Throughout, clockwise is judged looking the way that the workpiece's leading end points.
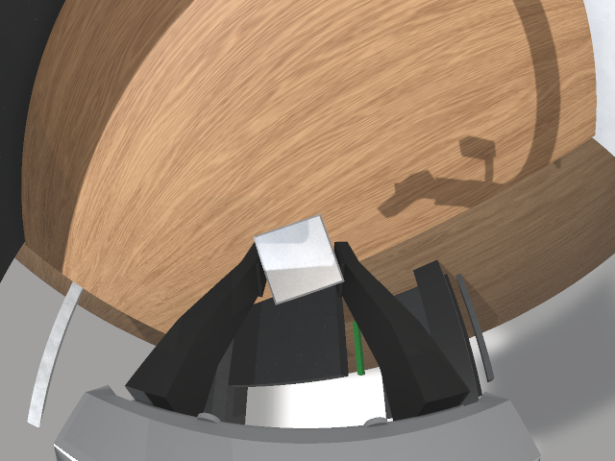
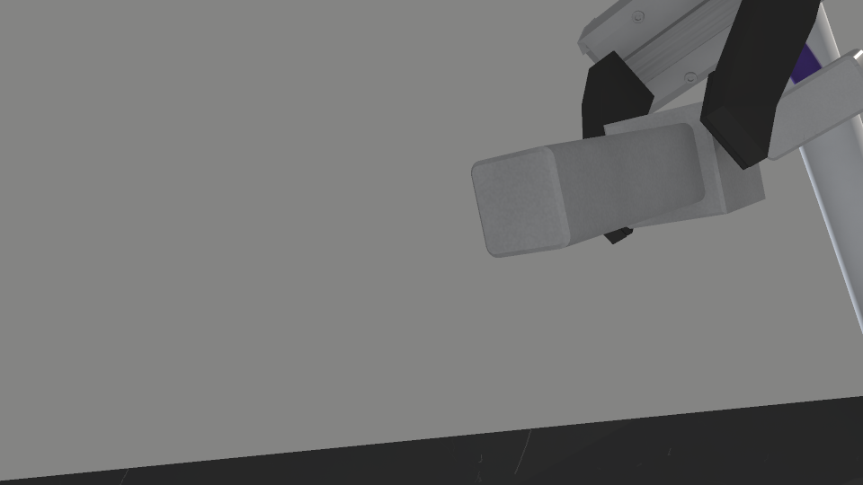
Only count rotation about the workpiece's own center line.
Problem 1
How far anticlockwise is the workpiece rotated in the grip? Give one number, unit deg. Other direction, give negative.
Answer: 19
